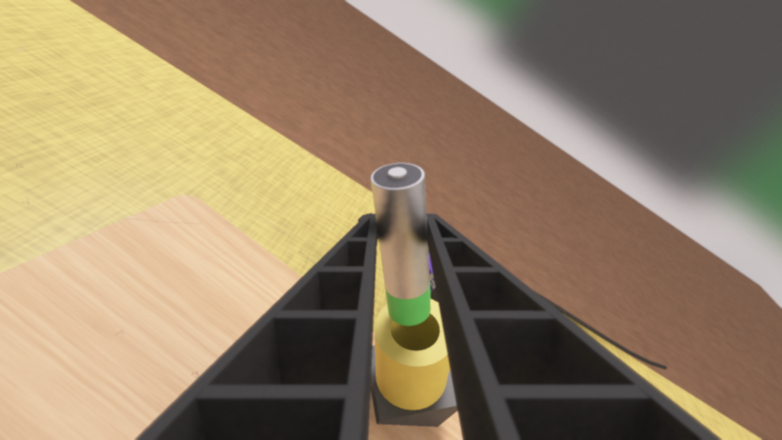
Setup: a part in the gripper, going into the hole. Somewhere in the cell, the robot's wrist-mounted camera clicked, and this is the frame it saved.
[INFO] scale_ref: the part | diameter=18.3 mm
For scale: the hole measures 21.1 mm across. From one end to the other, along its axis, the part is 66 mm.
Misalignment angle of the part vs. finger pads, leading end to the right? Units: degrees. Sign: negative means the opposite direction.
6

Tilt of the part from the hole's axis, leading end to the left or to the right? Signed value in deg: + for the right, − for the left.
6

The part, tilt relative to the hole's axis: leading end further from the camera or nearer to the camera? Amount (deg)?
7° nearer

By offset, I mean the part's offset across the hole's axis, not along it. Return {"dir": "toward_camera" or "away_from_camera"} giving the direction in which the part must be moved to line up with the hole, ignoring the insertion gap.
{"dir": "toward_camera"}

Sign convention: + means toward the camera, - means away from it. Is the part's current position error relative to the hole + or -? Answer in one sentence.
The error is -.
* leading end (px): (409, 309)
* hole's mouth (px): (415, 328)
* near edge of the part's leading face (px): (407, 326)
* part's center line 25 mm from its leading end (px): (405, 264)
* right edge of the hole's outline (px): (440, 330)
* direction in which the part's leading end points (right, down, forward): [0.09, 0.82, 0.57]
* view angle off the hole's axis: 34°
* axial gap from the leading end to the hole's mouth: 5.9 mm
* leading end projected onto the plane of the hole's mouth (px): (408, 317)
